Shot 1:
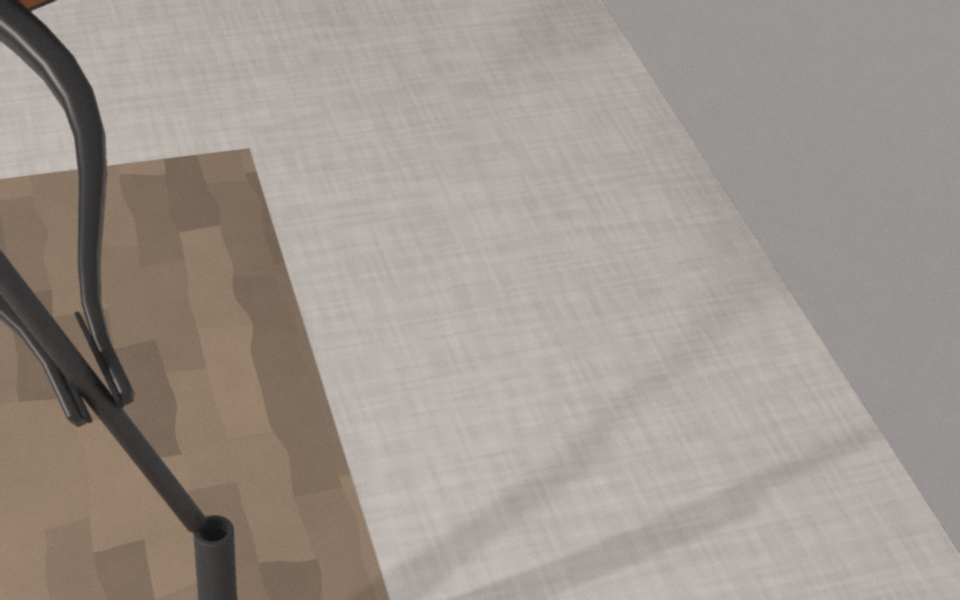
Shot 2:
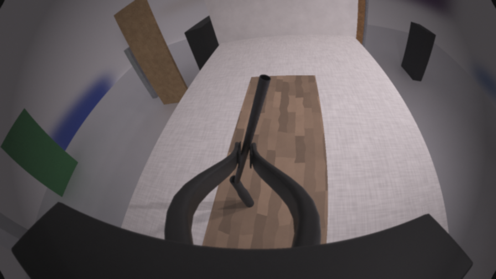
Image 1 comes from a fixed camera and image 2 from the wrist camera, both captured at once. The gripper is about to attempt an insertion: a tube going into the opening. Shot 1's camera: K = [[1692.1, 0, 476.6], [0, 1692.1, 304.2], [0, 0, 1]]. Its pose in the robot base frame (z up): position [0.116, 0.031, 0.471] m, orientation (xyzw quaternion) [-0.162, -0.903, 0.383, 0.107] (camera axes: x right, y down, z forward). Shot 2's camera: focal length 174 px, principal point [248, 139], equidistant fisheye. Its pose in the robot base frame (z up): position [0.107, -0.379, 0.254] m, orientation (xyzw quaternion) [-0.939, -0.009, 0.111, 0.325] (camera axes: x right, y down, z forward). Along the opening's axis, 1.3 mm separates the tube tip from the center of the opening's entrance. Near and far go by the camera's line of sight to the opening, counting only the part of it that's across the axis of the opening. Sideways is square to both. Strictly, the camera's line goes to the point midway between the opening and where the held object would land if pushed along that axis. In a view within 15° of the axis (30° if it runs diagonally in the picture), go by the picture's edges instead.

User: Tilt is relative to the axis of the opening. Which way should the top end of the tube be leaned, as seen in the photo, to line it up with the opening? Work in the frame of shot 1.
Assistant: Right
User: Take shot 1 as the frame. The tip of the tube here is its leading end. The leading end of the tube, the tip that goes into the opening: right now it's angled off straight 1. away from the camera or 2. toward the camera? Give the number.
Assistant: 1
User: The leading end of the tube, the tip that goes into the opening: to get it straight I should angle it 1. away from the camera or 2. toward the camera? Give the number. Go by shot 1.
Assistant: 2
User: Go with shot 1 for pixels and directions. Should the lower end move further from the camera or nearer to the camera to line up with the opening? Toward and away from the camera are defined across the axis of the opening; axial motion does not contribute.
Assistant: nearer
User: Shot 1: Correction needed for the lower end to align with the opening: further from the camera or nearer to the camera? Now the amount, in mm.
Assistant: 2.2 mm nearer
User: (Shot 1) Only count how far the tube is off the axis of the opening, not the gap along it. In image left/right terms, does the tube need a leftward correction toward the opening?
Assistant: No
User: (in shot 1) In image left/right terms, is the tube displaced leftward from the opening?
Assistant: Yes
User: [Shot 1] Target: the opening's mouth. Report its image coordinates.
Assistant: [213, 529]
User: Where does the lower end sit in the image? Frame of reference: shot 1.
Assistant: [196, 523]
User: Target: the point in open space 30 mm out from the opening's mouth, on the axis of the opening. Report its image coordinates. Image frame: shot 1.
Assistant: [209, 464]
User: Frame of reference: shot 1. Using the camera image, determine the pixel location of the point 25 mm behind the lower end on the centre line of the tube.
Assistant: [162, 479]
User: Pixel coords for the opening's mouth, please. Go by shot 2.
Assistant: [234, 179]
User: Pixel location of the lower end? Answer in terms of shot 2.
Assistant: [236, 181]
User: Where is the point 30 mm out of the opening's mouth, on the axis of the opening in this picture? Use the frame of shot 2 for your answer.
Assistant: [226, 167]
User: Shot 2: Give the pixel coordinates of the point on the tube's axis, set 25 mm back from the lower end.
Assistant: [239, 172]
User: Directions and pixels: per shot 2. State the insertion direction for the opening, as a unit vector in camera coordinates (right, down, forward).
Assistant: [0.20, 0.61, 0.76]
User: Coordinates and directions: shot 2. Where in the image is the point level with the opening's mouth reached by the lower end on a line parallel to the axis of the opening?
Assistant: [237, 181]
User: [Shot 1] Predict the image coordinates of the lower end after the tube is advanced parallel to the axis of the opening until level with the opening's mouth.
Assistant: [196, 525]
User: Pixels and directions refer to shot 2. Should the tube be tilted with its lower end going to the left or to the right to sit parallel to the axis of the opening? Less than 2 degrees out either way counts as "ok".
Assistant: right
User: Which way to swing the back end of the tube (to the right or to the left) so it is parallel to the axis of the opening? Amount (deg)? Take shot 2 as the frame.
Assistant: 17 degrees left
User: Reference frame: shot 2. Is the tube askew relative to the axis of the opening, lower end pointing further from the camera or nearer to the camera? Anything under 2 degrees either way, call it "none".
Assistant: further
